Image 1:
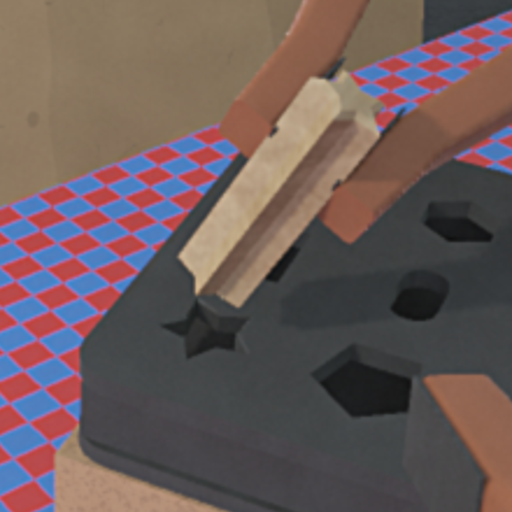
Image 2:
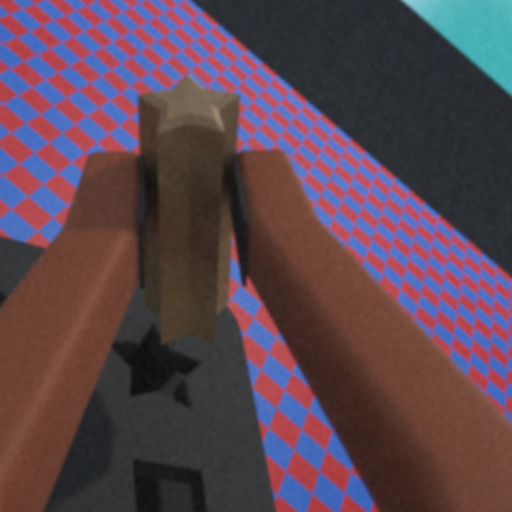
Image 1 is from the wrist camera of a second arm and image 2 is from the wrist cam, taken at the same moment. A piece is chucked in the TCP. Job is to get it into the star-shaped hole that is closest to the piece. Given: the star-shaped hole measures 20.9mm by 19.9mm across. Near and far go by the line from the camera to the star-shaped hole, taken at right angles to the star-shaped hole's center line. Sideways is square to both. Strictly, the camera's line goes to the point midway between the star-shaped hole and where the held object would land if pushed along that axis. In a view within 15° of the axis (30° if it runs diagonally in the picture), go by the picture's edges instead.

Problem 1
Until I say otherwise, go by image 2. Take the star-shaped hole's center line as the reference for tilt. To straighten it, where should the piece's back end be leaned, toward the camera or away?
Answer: It should be leaned away from the camera.

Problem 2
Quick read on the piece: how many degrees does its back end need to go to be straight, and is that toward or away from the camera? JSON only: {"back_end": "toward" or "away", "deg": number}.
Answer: {"back_end": "away", "deg": 16}

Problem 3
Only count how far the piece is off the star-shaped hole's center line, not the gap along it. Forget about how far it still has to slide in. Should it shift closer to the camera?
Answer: Yes

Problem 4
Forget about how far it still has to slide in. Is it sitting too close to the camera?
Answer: No

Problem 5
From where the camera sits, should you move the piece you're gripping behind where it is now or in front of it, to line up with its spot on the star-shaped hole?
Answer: In front

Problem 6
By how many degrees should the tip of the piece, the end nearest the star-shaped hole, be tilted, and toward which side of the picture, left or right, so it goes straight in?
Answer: 21° to the left

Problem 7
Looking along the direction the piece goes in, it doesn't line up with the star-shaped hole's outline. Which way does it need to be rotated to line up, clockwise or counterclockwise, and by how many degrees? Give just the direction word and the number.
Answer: counterclockwise 4

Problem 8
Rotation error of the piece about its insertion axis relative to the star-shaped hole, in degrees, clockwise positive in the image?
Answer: +4
